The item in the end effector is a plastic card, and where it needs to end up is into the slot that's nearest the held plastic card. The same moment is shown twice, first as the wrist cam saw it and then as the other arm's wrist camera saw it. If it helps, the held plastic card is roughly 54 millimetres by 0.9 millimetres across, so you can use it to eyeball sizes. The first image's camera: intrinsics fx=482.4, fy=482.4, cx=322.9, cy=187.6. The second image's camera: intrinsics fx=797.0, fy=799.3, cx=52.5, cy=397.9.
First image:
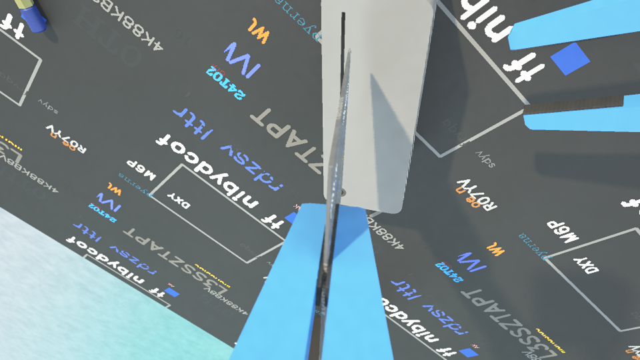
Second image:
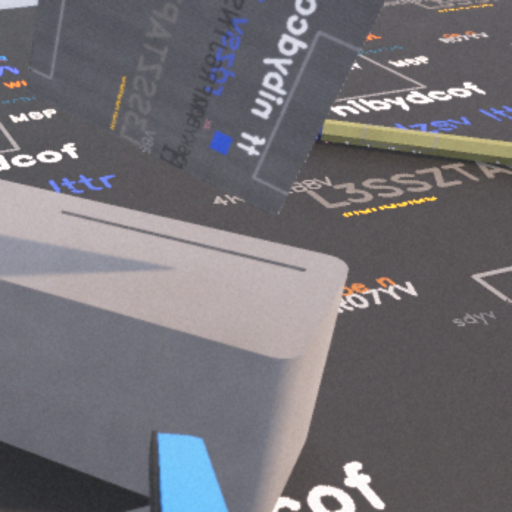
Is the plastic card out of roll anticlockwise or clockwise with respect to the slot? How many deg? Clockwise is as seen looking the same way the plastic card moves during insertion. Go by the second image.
0 deg
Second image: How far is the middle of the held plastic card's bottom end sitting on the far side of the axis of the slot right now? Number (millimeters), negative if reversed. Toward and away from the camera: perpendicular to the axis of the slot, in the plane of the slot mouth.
-3.5
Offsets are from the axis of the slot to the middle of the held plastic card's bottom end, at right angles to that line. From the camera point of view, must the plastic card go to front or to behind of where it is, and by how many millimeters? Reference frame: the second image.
To behind, 3.5 mm
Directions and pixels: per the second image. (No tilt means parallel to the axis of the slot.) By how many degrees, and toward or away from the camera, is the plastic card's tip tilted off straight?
14 degrees, away from the camera.
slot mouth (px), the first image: [342, 79]
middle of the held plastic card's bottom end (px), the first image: [344, 123]
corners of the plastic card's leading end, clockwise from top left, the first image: [348, 52], [350, 52], [342, 185], [339, 185]
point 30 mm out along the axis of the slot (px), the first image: [322, 128]
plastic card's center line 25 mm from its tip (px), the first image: [341, 153]
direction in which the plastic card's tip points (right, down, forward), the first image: [0.09, -0.50, 0.86]
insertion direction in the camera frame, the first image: [0.25, -0.70, 0.67]
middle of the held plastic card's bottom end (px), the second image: [147, 152]
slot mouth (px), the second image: [175, 239]
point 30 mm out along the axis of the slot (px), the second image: [188, 92]
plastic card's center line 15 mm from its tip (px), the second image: [168, 81]
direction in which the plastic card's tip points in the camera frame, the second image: [-0.15, 0.56, 0.82]
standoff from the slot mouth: 19.9 mm
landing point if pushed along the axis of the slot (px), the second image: [142, 245]
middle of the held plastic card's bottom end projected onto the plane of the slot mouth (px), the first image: [356, 92]
